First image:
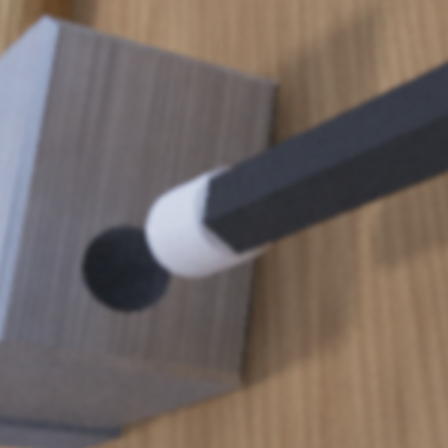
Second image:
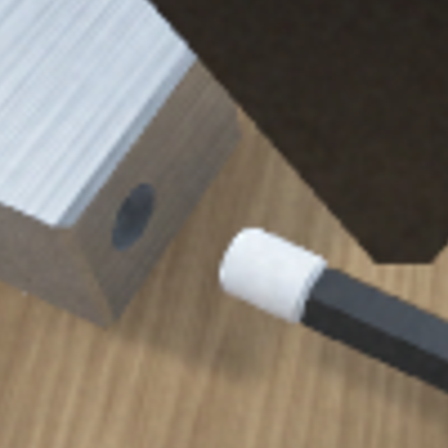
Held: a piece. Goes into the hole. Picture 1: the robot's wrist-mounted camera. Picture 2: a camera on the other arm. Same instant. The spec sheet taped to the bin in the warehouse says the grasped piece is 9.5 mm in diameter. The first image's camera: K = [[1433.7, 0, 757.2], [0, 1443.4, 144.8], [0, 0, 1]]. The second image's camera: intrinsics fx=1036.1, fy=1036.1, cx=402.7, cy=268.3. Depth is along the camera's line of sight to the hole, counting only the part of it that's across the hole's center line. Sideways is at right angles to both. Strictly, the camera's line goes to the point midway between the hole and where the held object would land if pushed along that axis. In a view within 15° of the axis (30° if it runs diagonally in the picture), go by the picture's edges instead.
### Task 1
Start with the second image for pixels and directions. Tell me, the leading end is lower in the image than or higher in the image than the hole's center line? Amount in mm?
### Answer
0.5 mm higher
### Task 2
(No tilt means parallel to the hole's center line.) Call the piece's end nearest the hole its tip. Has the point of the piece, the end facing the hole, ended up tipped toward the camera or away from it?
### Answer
Toward the camera
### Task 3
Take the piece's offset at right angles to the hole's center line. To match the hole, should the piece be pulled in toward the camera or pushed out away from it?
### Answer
Pulled in
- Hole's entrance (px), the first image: [127, 268]
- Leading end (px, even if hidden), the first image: [187, 234]
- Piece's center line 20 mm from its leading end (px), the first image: [280, 193]
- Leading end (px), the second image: [234, 256]
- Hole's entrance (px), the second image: [134, 216]
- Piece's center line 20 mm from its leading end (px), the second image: [366, 318]
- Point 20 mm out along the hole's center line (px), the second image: [262, 273]
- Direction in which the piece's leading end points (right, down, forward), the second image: [-0.90, -0.41, 0.14]
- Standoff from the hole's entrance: 15.1 mm
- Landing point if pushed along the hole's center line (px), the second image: [137, 214]
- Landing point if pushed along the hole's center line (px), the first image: [133, 263]
